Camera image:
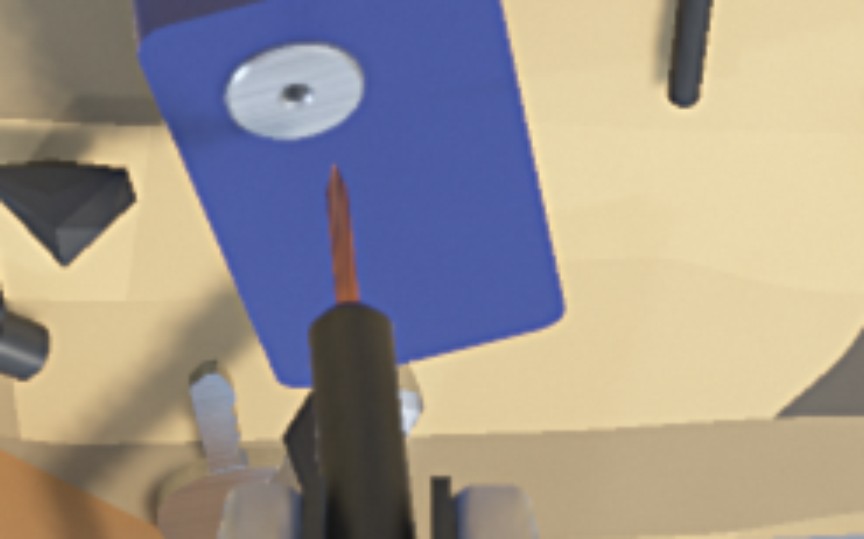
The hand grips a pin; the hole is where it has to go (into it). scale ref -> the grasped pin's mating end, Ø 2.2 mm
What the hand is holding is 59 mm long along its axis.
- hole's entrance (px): [296, 95]
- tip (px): [334, 165]
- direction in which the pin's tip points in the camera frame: [-0.07, -0.71, 0.70]
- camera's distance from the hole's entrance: 18.9 cm
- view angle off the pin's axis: 52 degrees
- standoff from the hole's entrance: 5.3 mm
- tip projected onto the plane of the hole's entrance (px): [326, 123]
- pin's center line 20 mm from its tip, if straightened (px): [369, 339]

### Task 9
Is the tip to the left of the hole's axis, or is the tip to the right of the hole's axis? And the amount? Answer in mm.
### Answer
2.4 mm right

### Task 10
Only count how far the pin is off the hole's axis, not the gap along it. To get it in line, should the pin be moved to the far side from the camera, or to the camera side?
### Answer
To the camera side, 5.1 mm.

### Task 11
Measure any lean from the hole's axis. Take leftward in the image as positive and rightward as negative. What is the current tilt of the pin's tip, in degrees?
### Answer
-5°

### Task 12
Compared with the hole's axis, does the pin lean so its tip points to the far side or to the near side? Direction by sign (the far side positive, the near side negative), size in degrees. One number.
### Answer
1
